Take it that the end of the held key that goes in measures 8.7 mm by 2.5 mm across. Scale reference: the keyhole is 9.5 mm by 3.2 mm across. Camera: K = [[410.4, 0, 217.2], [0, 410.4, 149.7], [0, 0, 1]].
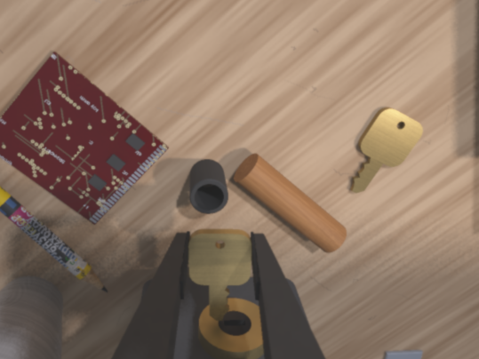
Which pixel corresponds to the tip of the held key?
(219, 318)
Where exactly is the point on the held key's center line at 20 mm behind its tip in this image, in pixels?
(219, 281)
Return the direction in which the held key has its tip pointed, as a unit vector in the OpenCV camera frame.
[-0.01, 0.93, 0.37]
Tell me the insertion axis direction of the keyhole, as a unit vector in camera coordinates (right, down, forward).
[-0.04, 0.93, 0.35]
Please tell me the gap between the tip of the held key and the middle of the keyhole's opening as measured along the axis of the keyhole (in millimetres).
1.5
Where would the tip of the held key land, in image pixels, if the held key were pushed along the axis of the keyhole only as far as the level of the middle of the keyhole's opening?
(219, 321)
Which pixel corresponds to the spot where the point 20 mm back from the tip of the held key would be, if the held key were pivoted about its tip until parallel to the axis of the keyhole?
(221, 281)
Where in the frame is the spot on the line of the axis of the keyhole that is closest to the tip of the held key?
(234, 320)
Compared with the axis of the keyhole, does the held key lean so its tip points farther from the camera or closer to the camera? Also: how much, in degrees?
1.4 deg farther
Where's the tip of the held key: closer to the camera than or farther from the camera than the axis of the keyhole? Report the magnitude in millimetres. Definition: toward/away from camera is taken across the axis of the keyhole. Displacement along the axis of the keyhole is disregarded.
0.0 mm
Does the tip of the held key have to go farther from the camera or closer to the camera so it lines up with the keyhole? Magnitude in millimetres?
0.0 mm
